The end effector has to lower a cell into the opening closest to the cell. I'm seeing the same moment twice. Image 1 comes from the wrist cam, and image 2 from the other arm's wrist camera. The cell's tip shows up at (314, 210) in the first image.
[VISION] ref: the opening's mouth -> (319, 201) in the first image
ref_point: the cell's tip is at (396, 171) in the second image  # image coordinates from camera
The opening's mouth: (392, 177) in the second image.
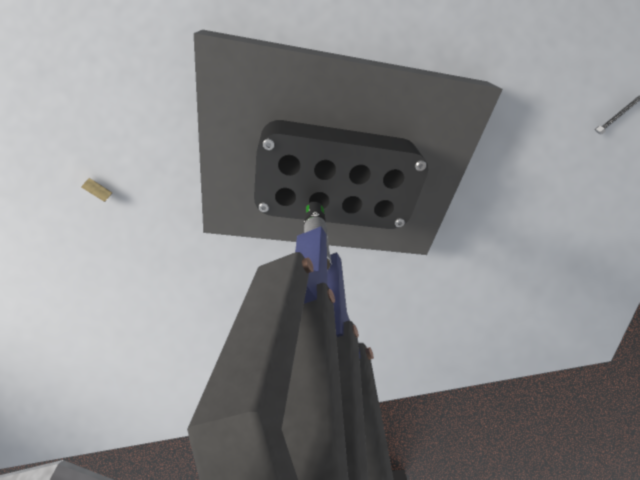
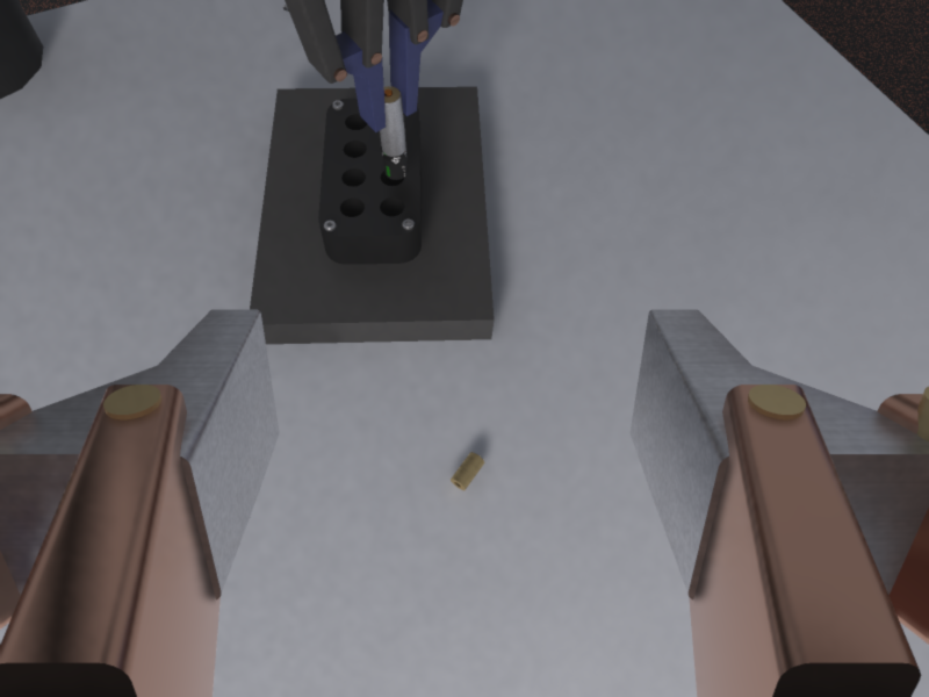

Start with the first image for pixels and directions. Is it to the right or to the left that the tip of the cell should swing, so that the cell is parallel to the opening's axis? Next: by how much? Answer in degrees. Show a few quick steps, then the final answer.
Tip at (314, 210)
10 mm back along its center line: (314, 220)
If it were straight, that would be at (314, 221)
The difference has a component of 0.1 px to the right
At about 2.02 px/mm, that's 0.1 / 2.02 = 0.0 mm
Its tail end leans asin(0.0 / 10) = 0° that way
Answer: 0 degrees
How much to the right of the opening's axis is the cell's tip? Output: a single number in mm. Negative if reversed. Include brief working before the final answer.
Tip at (314, 210), opening at (319, 201)
Gap along the axis ≈ 6.3 mm
Pushed straight in, it lands at (313, 204)
Its miss has a component of 5.9 px to the left
Scale that way ≈ 1.88 px/mm
Offset = 5.9 / 1.88 = 3.1 mm
Answer: -3.1
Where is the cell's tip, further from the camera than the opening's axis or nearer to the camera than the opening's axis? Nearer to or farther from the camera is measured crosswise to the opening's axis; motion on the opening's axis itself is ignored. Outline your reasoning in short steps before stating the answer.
The first image: tip at (314, 210), opening at (319, 201)
The second image: tip at (396, 171), opening at (392, 177)
Let g be the gap along the axis, d the offset away from the first image's camera, and s the offset to the right in the first image
s ≈ -3.1 mm
In the first image it looks 4.5 mm out along the axis: 0.5 g + 0.86 d + 0.01 s = 4.5
In the second image it looks 2.2 mm out along the axis: 0.68 g + 0.12 d + 0.72 s = 2.2
Solving: g = 6.2 mm, d = 1.6 mm
Answer: Further
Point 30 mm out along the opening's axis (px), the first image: (322, 234)
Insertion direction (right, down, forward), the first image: [-0.05, -0.60, 0.80]
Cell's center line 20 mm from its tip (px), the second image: (393, 138)
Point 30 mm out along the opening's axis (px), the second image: (388, 128)
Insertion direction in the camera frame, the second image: [-0.02, 0.49, 0.87]
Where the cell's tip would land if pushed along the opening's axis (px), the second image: (397, 181)
